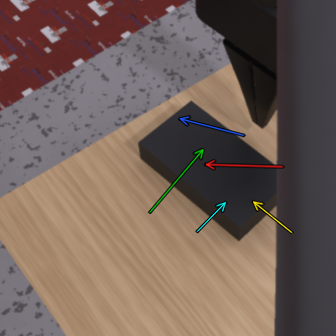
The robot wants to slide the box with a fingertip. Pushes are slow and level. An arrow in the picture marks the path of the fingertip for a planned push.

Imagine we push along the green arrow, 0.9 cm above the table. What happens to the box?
It slides, and turns clockwise by about 25° (seen from above).
